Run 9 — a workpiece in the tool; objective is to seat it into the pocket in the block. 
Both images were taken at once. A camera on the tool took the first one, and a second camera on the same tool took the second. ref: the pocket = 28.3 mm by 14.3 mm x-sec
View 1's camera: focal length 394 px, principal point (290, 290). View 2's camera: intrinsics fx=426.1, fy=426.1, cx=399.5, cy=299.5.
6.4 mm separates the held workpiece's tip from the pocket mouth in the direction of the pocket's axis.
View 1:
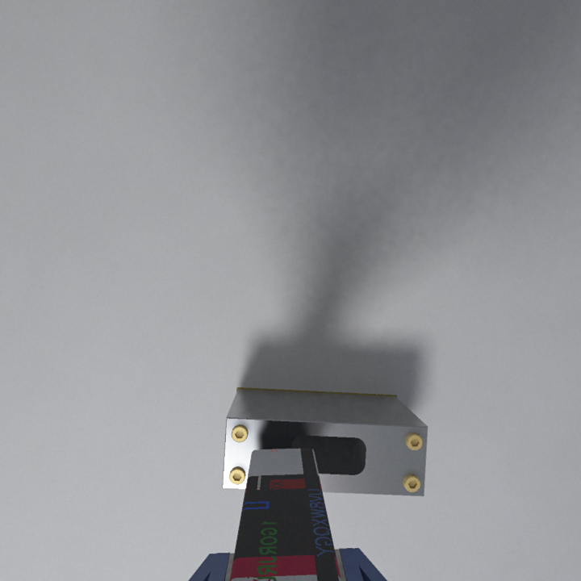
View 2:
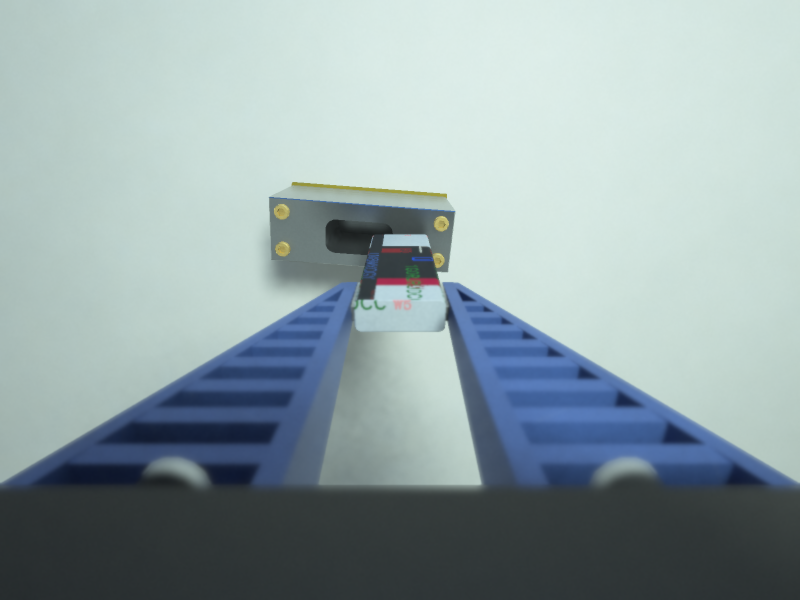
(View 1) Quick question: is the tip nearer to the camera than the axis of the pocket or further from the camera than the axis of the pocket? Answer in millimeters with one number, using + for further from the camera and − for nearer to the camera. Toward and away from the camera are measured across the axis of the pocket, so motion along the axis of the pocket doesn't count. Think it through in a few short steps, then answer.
View 1: tip at (282, 460), pocket at (328, 455)
View 2: tip at (400, 244), pocket at (358, 238)
Let g be the gap along the axis, d the offset away from view 1's camera, and s the offset to the right in view 1
s ≈ -17.0 mm
In view 1 it looks -2.8 mm out along the axis: 0.4 g + 0.91 d + 0.12 s = -2.8
In view 2 it looks -3.9 mm out along the axis: 0.24 g - 0.83 d + 0.5 s = -3.9
Solving: g = 6.5 mm, d = -3.7 mm
=> -3.7
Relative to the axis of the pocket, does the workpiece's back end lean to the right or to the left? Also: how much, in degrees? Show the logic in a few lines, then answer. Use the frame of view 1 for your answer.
Tip at (282, 460)
50 mm back along its center line: (284, 553)
If it were straight, that would be at (284, 553)
The difference has a component of 0.1 px to the left
At about 4.28 px/mm, that's 0.1 / 4.28 = 0.0 mm
Its back end leans asin(0.0 / 50) = 0° that way
=> 0°
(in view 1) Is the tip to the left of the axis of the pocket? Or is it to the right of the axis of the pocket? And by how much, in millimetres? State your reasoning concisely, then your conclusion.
Tip at (282, 460), pocket at (328, 455)
Gap along the axis ≈ 6.4 mm
Pushed straight in, it lands at (282, 453)
Its miss has a component of 45.1 px to the left
Scale that way ≈ 2.65 px/mm
Offset = 45.1 / 2.65 = 17.0 mm
=> 17.0 mm left
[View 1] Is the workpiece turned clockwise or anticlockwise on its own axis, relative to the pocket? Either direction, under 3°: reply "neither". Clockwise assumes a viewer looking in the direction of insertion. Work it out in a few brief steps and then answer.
Across its tip, its midline runs from (251, 461) to (314, 459)
Matched to the pocket, that would run from (251, 459) to (314, 462)
So it's rolled about 4° anticlockwise
=> anticlockwise
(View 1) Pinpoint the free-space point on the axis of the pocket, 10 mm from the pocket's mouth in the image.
(332, 467)
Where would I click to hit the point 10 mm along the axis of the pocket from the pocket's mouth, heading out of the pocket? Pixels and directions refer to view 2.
(356, 243)
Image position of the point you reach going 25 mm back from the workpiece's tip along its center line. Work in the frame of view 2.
(400, 261)
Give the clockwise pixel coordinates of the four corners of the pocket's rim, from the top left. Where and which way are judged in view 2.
(325, 218), (393, 223), (391, 256), (325, 252)
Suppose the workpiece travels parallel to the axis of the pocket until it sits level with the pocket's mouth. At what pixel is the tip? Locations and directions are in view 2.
(400, 241)
